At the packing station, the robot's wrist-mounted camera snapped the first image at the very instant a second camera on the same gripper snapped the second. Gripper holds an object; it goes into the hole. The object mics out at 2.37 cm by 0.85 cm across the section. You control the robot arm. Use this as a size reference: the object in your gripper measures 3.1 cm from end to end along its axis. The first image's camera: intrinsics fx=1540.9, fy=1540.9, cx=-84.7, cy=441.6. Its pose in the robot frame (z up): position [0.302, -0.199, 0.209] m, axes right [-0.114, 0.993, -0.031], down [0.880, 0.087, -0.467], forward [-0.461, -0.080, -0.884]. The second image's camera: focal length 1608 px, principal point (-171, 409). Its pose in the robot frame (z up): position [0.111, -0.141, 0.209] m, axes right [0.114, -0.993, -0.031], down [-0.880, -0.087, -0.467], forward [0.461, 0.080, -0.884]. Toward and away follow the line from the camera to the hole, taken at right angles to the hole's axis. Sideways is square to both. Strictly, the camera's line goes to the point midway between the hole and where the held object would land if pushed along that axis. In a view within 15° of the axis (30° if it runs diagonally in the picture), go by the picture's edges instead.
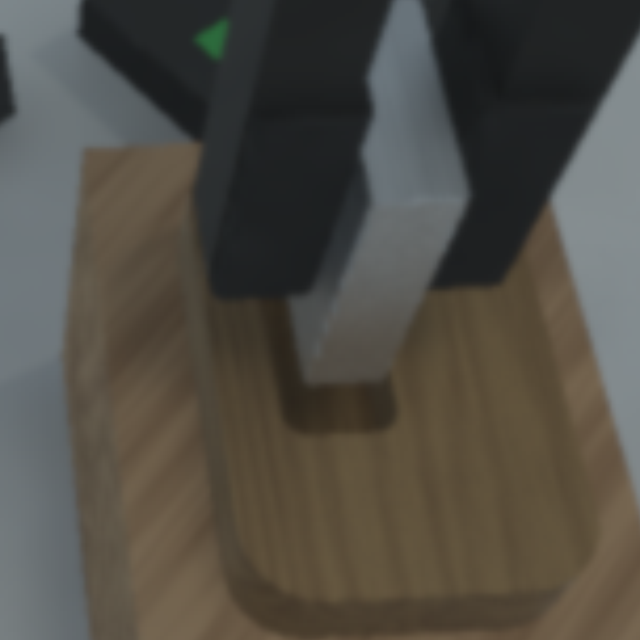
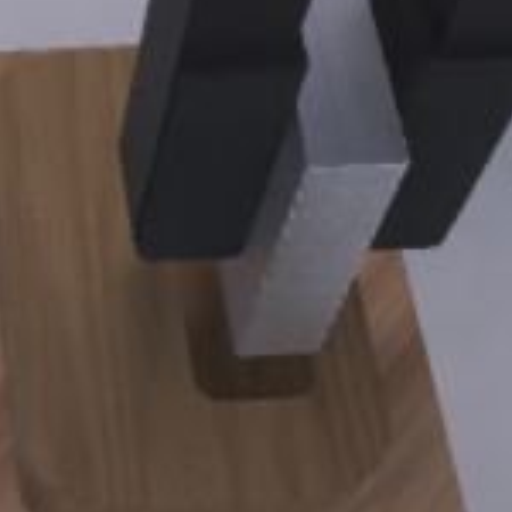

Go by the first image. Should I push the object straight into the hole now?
Yes. It's lined up and straight, so guide it straight in.
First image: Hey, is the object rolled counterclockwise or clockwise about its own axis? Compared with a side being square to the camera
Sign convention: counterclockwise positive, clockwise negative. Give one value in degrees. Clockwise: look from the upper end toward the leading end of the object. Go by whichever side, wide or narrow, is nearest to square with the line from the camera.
26
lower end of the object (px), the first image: (326, 288)
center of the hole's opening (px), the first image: (322, 323)
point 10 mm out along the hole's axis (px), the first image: (341, 273)
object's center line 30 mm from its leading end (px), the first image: (393, 103)
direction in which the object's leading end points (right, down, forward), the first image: [0.03, 0.47, 0.88]
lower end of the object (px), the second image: (258, 255)
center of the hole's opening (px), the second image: (237, 285)
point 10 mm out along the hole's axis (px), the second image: (256, 232)
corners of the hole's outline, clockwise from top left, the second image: (160, 181), (274, 175), (320, 396), (197, 403)
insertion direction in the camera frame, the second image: [0.03, 0.47, 0.88]
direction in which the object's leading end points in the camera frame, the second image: [0.03, 0.47, 0.88]
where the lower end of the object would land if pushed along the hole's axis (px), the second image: (245, 288)
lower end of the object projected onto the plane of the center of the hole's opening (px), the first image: (314, 320)
